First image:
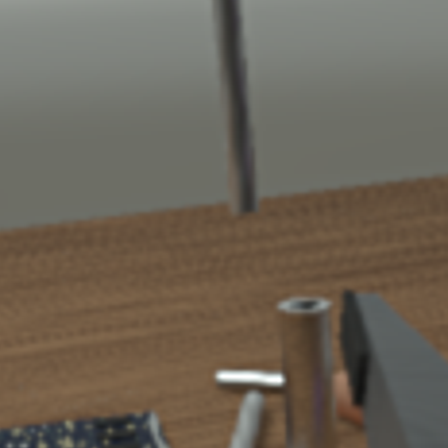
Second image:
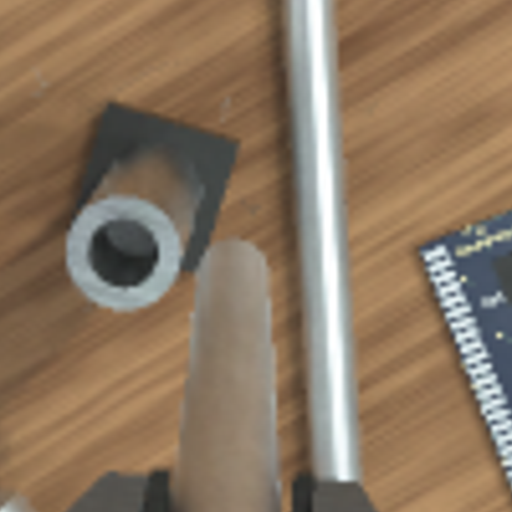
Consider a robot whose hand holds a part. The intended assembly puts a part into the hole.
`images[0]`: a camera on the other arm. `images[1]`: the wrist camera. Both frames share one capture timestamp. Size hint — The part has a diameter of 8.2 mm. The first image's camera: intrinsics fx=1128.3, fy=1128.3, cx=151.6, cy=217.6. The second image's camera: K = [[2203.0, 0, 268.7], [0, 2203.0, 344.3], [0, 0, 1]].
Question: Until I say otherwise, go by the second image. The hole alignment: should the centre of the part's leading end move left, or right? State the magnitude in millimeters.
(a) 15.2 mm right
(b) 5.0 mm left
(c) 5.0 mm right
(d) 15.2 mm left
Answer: d
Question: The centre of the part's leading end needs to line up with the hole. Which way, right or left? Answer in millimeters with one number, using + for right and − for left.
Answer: -15.2
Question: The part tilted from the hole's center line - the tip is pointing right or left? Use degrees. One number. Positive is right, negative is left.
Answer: -1.6
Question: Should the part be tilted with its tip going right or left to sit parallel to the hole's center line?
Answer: right
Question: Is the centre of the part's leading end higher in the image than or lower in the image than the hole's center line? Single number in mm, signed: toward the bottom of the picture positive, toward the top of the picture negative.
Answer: -2.6
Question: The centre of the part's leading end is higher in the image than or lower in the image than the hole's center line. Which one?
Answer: higher
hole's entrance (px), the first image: (304, 304)
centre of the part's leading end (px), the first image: (245, 211)
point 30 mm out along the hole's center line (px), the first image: (298, 202)
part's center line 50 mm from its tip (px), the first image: (229, 35)
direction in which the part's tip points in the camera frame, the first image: [0.10, 0.98, 0.16]
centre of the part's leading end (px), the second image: (233, 273)
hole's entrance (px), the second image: (123, 253)
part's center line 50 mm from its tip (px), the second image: (230, 370)
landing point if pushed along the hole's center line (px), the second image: (240, 233)
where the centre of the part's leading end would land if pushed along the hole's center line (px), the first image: (251, 307)
